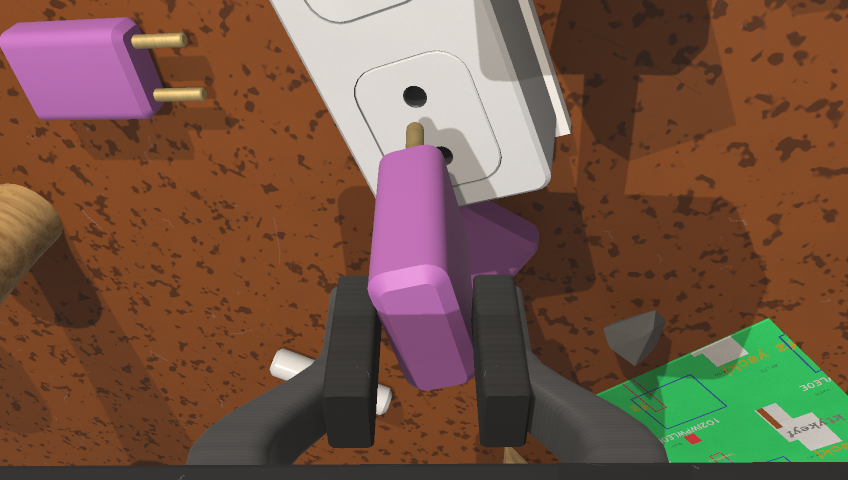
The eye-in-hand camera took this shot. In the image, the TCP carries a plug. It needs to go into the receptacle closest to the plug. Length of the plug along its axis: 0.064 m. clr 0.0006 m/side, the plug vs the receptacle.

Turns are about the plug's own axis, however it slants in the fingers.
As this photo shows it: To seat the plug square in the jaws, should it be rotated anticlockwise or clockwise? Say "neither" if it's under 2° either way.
Clockwise
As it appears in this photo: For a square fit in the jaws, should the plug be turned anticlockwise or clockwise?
Clockwise
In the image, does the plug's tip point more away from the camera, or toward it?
Away
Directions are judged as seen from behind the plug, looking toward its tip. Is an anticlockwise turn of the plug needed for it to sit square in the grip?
No
